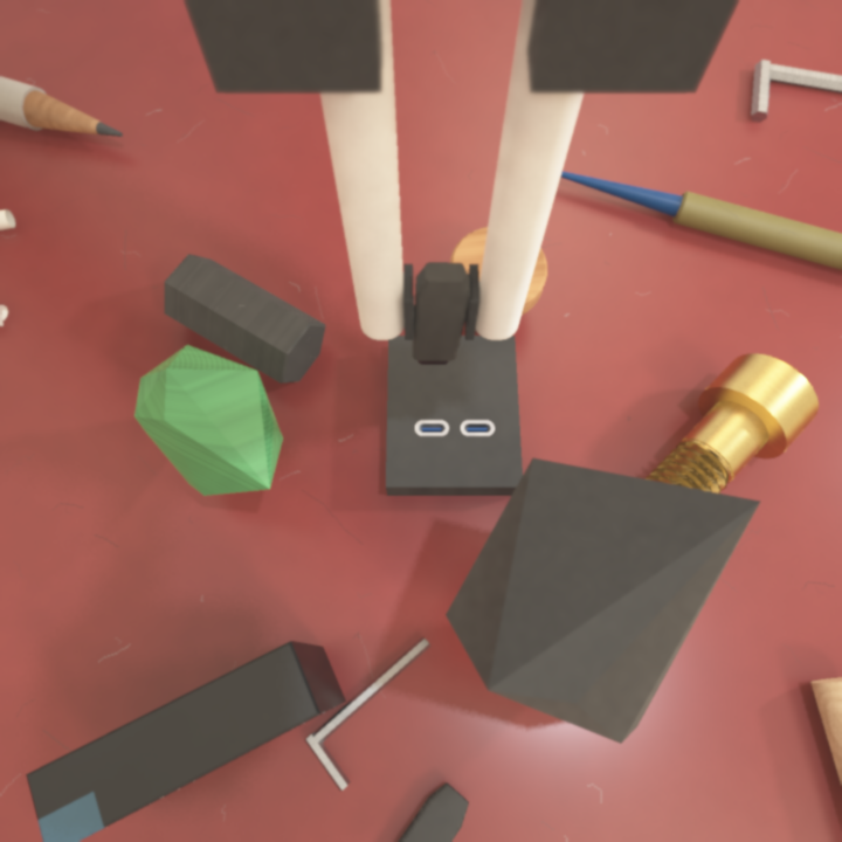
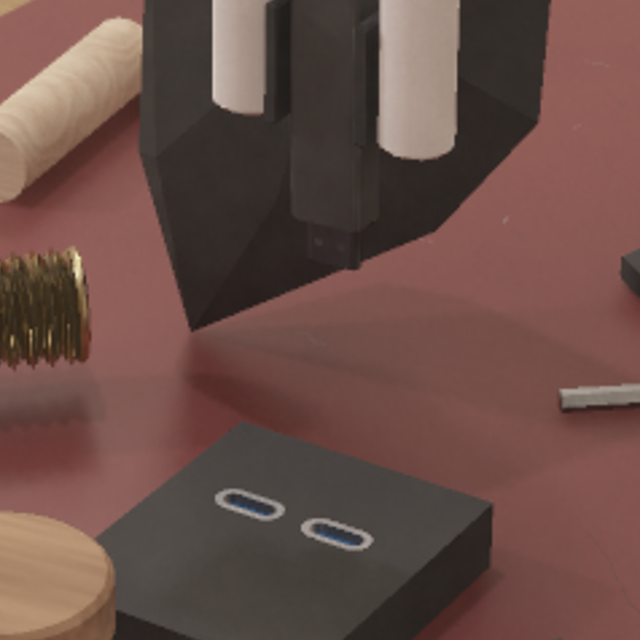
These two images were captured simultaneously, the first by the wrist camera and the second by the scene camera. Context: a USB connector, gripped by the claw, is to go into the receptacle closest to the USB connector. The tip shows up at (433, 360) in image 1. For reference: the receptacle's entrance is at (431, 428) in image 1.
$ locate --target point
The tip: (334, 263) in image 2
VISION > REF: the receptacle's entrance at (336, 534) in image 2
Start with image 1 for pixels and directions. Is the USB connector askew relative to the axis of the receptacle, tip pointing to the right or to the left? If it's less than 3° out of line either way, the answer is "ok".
ok
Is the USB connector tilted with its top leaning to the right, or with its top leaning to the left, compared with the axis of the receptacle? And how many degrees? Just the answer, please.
2° right
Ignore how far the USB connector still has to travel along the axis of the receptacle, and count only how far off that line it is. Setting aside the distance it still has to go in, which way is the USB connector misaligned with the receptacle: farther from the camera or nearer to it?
Farther
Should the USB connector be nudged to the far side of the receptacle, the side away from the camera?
No
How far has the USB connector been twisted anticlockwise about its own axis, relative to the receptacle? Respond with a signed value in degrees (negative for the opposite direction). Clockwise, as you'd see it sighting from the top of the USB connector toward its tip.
0
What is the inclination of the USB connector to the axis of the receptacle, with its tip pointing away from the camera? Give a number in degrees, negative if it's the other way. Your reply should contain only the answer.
2
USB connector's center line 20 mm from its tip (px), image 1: (437, 327)
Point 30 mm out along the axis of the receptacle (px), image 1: (433, 393)
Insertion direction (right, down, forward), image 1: [0.00, 0.35, 0.94]
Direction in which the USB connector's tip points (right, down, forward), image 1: [-0.04, 0.32, 0.95]
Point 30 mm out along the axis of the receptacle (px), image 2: (339, 358)
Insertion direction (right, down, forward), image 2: [0.05, 0.86, 0.50]
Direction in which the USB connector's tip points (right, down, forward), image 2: [0.06, 0.89, 0.46]
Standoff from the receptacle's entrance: 47 mm
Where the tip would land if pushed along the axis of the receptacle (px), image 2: (330, 542)
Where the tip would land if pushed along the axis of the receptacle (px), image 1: (430, 421)
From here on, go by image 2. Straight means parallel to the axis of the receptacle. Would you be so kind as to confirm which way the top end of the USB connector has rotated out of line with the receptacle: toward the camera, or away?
Away
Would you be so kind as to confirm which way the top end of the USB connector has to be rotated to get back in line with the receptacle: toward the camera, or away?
Toward
